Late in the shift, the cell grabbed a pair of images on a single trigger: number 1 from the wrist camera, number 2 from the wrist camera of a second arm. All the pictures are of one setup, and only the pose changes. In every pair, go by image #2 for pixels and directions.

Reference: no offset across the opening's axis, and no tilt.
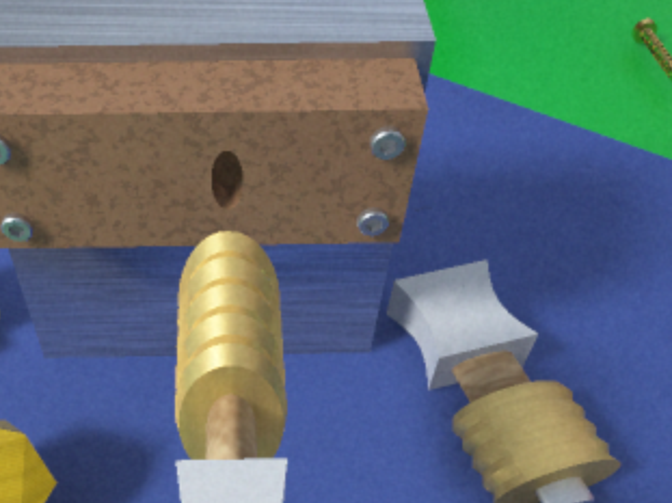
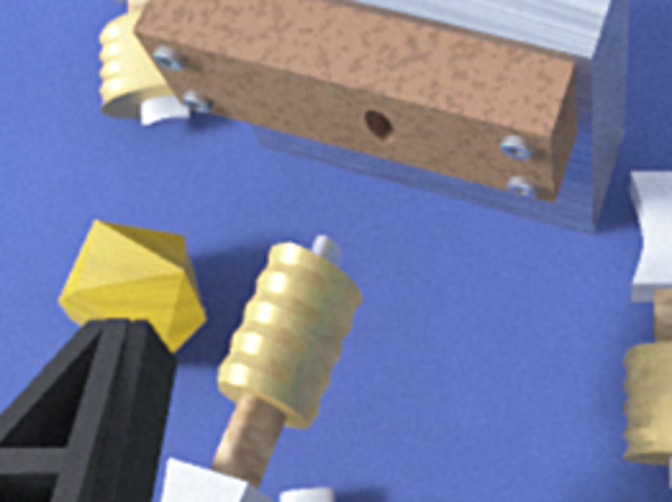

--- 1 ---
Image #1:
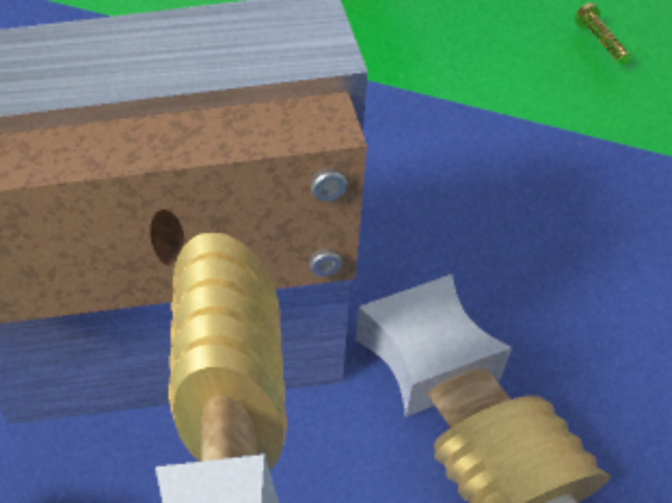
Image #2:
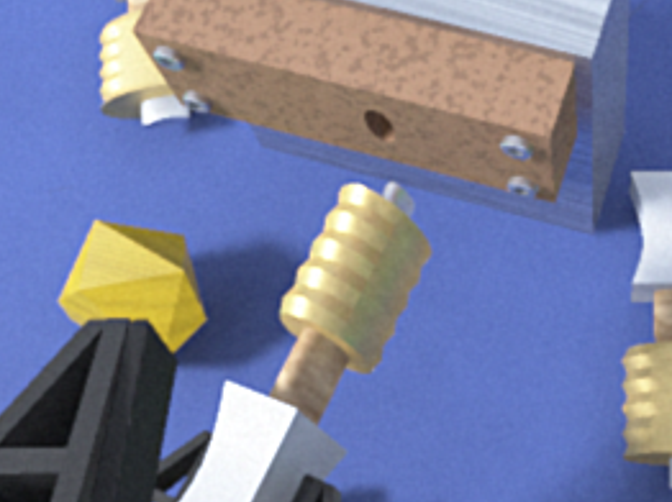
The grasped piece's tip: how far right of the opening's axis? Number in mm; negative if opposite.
7.7

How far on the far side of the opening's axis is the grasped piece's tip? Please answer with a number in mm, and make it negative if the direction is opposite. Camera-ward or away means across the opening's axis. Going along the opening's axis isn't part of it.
-3.5

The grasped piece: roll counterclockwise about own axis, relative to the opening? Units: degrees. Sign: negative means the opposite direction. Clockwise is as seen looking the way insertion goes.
7.2
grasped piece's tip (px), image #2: [401, 196]
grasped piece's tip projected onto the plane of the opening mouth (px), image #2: [425, 135]
